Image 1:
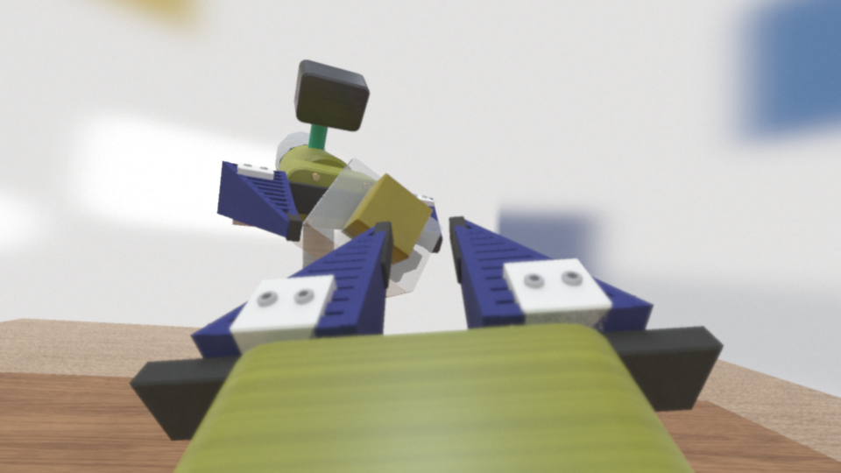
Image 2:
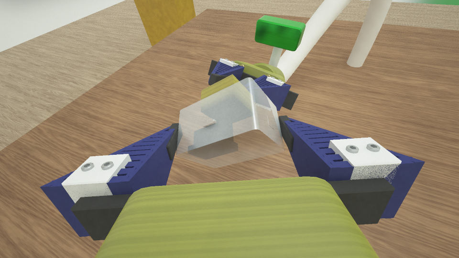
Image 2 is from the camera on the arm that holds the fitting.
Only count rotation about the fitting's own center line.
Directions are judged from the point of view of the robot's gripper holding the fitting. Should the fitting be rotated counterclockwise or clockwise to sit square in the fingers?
Clockwise
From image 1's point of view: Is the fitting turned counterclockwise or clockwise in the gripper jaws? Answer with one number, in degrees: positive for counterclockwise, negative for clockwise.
-31
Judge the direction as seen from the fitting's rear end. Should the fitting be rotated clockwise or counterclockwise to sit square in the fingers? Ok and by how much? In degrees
Clockwise, 31°
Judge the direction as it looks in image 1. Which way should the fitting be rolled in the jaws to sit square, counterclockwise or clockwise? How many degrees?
Counterclockwise, 31°
